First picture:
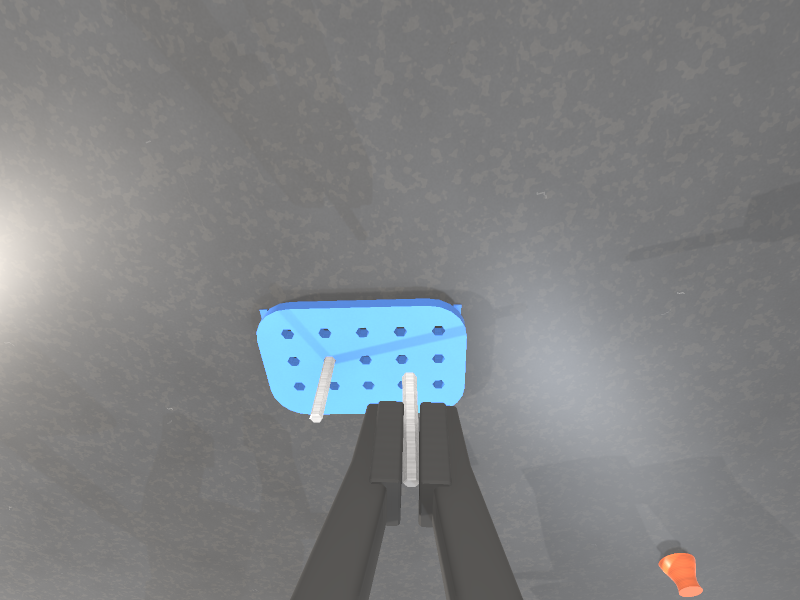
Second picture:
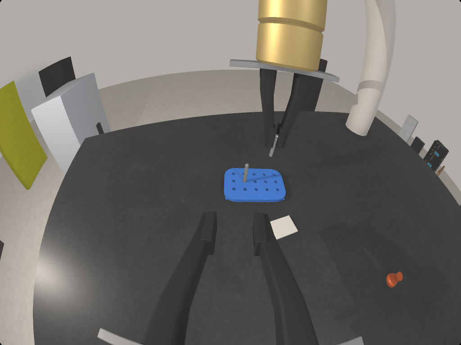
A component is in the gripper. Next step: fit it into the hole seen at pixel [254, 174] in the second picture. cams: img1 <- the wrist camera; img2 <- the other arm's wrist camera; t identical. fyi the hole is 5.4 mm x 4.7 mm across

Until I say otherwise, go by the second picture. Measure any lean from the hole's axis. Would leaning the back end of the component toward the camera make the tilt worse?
Yes

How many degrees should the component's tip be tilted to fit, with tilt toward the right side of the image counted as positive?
3.0°

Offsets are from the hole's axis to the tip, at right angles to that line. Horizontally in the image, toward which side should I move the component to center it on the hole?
The left.

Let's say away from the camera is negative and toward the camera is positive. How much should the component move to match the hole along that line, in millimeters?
+10 mm
